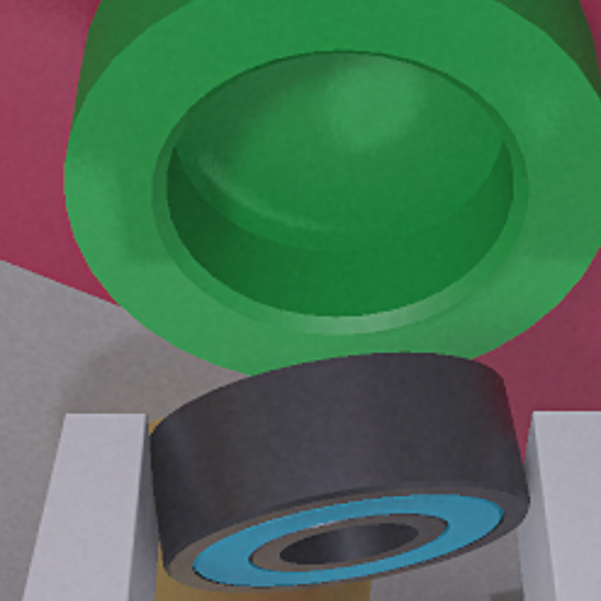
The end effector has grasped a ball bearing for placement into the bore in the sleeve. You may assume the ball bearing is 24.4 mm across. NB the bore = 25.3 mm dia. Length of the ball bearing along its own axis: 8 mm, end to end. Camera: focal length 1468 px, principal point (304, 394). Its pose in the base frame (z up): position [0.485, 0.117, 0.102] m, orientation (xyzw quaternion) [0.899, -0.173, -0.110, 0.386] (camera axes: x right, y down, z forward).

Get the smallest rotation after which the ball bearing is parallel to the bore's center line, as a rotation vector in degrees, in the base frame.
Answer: [-23, -1, 1]

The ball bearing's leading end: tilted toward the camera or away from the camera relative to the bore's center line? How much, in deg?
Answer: toward, 21°

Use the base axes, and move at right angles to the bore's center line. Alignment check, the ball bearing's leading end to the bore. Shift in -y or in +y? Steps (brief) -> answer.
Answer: Move right ≈ 1.1 mm, along [0.93, -0.37, -0.06]
Move away from the camera ≈ -4.6 mm, along [-0.38, -0.93, -0.04]
y: 1.1 × -0.37 + -4.6 × -0.93 = 3.9 mm
=> +y

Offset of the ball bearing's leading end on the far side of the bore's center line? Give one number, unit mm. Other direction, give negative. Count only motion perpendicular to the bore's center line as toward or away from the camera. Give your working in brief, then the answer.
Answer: Leading end at (327, 423), bore at (339, 206)
Gap along the axis ≈ 16.7 mm
Pushed straight in, it lands at (326, 252)
Its miss has a component of 45.7 px away from the camera
Scale that way ≈ 10.01 px/mm
Offset = 45.7 / 10.01 = 4.6 mm
=> +4.6

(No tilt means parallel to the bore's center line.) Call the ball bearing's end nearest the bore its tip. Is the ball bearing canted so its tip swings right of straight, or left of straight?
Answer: Left

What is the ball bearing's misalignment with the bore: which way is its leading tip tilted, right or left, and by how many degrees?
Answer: Left, 9 degrees

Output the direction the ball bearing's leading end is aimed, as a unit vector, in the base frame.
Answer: [-0.05, 0.44, -0.90]

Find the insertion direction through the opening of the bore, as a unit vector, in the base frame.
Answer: [-0.04, 0.06, -1.00]

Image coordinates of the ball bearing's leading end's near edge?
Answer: (337, 357)

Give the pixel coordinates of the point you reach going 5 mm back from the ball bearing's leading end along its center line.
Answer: (340, 494)

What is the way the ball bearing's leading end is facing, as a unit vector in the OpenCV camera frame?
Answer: [-0.16, -0.93, 0.34]

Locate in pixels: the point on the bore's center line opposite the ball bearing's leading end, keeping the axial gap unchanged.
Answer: (342, 378)

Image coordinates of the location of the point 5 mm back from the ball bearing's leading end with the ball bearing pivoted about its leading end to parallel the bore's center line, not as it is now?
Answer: (327, 482)
